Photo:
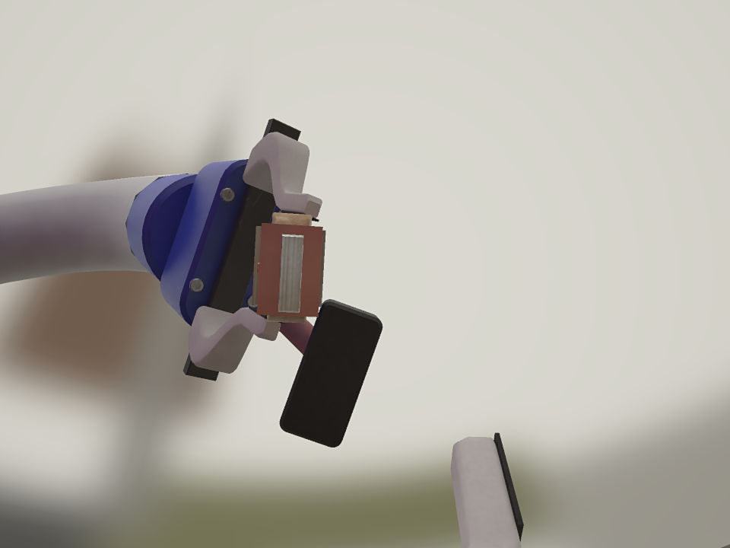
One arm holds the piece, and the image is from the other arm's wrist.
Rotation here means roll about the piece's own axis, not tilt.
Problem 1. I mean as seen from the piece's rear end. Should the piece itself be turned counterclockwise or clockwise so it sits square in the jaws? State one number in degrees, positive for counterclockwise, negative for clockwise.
16

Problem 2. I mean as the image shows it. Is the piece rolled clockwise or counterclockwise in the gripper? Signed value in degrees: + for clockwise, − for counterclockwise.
-16

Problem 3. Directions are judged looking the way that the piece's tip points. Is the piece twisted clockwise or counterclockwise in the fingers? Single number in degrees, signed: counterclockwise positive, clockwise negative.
-16
